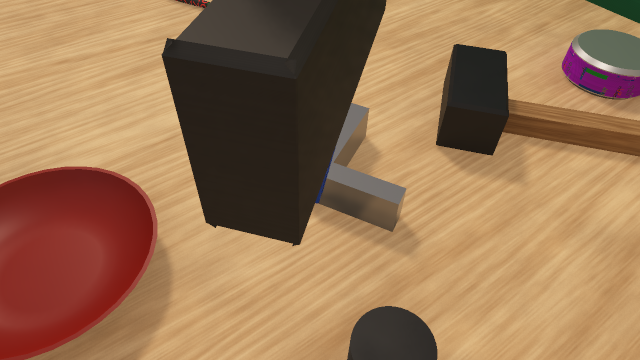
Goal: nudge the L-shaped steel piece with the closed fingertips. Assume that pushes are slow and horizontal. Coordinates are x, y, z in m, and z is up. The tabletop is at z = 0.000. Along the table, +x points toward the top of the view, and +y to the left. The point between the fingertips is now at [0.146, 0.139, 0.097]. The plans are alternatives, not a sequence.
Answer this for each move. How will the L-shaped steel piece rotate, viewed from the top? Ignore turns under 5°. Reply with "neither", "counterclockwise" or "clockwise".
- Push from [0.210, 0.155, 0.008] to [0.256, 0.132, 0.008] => clockwise
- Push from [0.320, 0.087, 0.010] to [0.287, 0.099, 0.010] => neither
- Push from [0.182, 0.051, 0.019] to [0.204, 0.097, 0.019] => clockwise
